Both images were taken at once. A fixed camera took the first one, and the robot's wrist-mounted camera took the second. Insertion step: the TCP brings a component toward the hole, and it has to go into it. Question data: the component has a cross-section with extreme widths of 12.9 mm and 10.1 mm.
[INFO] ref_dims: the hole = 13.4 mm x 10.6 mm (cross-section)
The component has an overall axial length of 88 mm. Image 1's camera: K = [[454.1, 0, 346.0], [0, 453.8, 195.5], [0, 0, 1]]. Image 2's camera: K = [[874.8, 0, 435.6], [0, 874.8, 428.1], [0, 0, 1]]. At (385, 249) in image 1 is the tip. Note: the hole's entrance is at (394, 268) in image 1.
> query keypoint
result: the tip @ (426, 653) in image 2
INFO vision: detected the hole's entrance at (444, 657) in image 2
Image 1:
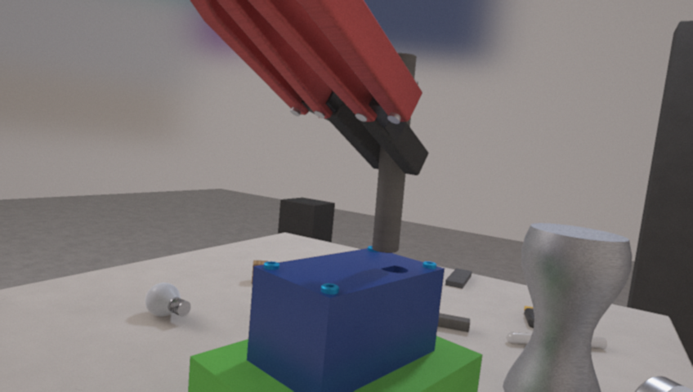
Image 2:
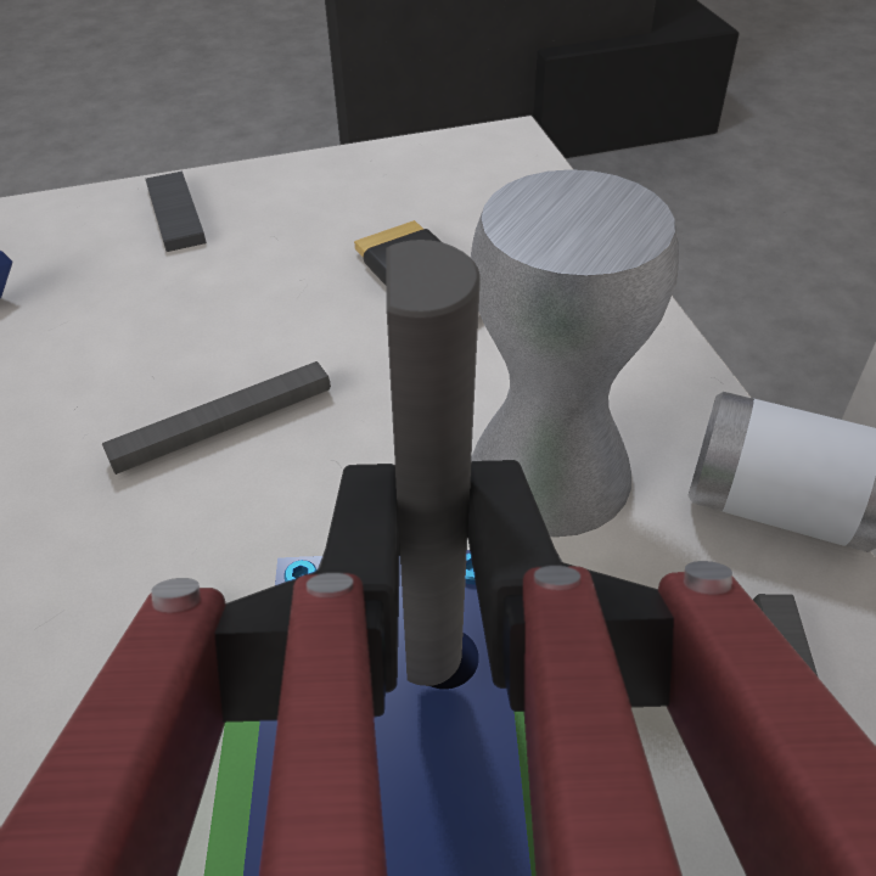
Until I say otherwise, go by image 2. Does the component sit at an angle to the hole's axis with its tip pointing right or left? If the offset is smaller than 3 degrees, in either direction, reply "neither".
neither
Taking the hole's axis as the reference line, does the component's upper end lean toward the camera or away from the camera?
toward
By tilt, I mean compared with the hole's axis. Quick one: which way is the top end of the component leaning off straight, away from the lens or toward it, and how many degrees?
Toward the lens, 3°
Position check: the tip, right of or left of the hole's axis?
left
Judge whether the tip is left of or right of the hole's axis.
left
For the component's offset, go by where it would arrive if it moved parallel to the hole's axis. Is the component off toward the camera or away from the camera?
toward the camera
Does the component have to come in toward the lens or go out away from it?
out
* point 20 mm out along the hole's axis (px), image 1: (398, 227)
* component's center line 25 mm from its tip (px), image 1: (389, 197)
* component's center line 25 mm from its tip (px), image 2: (425, 582)
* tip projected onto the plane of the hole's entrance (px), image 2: (428, 678)
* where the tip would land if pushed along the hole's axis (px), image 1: (383, 268)
